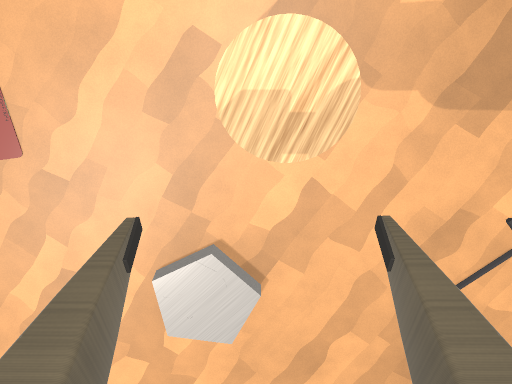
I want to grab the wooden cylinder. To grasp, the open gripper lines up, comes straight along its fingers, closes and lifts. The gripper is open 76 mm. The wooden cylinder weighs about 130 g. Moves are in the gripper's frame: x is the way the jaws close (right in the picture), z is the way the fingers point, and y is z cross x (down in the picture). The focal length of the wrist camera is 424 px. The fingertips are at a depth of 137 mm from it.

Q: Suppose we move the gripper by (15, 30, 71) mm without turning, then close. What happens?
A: The fingers miss it, and close on air.

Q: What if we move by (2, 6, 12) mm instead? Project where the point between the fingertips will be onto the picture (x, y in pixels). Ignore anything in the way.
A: (264, 210)

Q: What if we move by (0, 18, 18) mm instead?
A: (258, 222)

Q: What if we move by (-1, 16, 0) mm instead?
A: (254, 255)

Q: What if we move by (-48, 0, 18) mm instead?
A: (125, 186)

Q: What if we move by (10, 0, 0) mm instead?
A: (288, 221)

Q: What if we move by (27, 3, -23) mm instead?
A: (353, 285)

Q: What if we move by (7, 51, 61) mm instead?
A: (271, 208)

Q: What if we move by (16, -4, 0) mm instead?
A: (308, 213)
